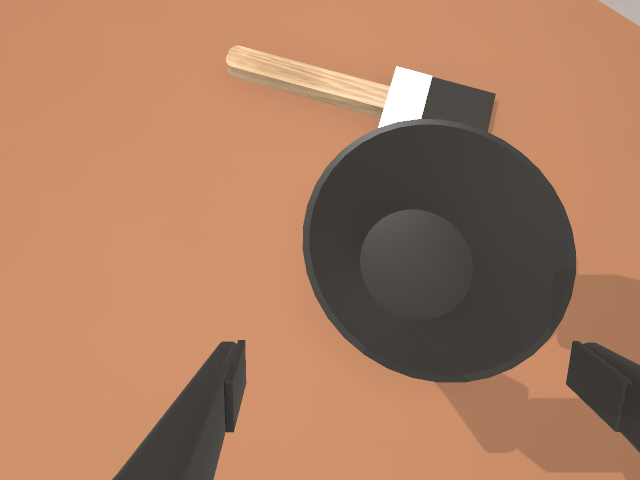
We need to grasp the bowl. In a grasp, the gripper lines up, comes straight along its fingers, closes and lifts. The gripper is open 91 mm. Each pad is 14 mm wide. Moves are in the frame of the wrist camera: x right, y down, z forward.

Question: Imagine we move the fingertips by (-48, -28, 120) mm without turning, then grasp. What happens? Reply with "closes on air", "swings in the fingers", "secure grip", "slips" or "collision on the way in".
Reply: swings in the fingers

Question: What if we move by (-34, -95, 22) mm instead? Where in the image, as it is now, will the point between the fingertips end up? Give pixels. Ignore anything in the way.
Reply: (292, 57)

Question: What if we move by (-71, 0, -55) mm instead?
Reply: (22, 459)

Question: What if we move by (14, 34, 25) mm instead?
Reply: (436, 441)

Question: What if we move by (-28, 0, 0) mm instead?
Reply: (307, 361)

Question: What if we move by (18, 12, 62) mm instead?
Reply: (422, 350)

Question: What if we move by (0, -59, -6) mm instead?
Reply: (413, 147)

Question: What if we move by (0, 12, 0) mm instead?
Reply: (408, 403)
